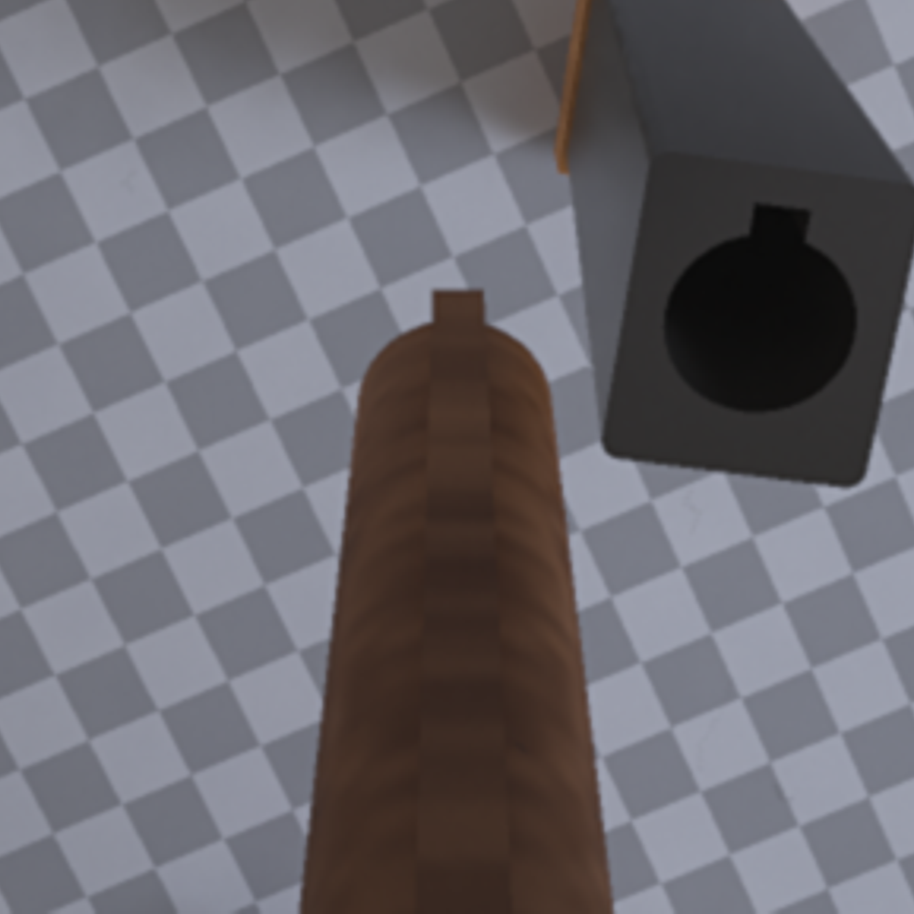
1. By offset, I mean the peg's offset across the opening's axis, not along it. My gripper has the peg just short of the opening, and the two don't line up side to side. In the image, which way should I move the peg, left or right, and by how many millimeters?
Right, 26 mm
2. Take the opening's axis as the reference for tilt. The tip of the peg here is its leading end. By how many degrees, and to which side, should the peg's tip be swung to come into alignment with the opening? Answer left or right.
2 degrees, right
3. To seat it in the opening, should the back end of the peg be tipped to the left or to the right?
left
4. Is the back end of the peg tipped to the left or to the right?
right
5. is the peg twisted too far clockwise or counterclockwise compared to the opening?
counterclockwise
